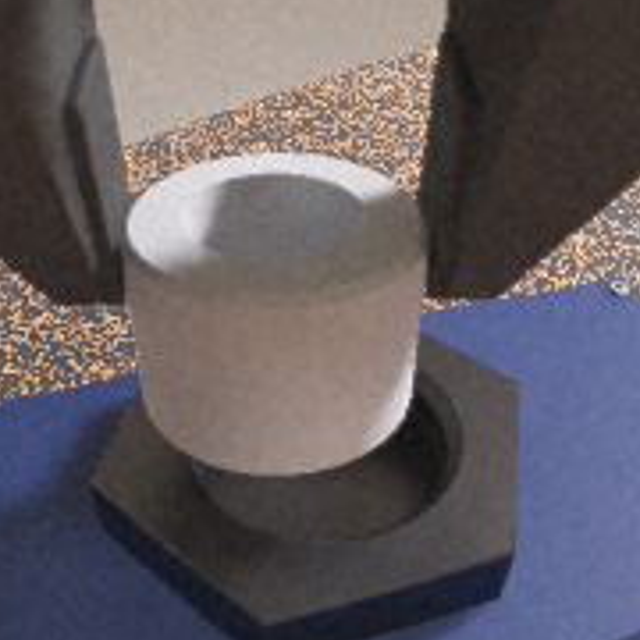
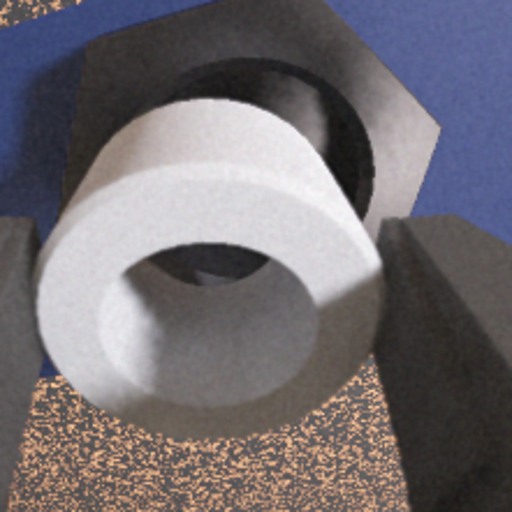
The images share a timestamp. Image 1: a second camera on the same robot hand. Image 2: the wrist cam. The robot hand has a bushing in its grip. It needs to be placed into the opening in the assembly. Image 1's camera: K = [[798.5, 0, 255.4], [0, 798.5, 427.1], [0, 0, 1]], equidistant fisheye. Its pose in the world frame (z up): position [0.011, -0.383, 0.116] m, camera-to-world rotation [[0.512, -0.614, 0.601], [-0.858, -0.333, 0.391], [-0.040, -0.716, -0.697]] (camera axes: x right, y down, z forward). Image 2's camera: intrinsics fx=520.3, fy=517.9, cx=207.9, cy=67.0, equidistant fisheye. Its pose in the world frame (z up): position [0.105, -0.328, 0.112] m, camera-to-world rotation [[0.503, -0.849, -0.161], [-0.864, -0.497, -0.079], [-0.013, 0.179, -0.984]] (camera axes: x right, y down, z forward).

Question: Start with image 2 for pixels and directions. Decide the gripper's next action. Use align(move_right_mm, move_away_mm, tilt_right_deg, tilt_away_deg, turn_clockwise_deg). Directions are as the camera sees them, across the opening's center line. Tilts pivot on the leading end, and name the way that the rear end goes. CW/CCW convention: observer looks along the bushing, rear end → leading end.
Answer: align(5.6, -0.6, -1, 1, 0)
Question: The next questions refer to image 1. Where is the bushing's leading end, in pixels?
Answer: (276, 377)
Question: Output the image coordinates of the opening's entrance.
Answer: (319, 427)
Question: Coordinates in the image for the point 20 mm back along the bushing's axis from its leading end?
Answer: (274, 239)
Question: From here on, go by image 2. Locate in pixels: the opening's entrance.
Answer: (246, 187)
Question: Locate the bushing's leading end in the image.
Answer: (208, 223)
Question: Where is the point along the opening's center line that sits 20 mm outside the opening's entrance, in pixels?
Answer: (256, 256)
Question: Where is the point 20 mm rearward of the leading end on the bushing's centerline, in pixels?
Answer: (208, 313)
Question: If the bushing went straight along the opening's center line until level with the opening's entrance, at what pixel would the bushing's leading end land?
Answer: (209, 193)
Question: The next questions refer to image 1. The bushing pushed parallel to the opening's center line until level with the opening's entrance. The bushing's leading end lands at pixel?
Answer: (278, 433)
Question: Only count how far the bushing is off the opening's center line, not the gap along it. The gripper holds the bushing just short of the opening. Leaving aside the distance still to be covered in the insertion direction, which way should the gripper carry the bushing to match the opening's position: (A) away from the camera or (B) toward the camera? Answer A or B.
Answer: A
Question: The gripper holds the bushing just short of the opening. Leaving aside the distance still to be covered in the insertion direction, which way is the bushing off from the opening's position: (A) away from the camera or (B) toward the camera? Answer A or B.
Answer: B
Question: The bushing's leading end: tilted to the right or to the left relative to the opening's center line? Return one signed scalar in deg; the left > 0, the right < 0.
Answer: 1
